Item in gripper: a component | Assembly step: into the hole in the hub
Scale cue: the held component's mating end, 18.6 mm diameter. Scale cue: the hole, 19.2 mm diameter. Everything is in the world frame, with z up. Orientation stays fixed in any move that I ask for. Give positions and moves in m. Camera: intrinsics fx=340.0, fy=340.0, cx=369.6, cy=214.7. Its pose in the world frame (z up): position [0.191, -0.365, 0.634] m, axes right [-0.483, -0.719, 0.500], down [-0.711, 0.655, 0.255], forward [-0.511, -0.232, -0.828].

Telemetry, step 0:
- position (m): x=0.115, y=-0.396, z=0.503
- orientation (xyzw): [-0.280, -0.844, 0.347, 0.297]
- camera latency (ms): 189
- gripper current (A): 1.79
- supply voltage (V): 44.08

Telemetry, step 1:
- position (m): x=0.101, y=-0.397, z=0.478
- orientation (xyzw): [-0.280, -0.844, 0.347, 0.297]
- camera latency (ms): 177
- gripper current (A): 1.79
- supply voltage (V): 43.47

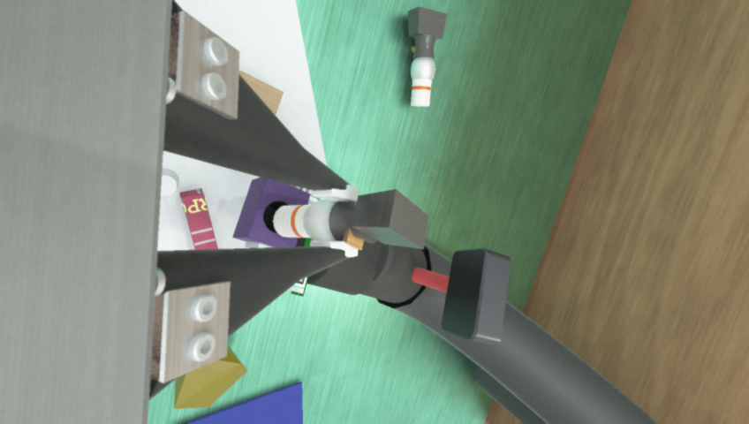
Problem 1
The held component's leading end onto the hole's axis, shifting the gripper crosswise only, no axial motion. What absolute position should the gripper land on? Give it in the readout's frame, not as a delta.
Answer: x=0.104, y=-0.397, z=0.477

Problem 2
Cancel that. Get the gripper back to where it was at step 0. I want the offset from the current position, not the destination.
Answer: x=0.014, y=0.001, z=0.025
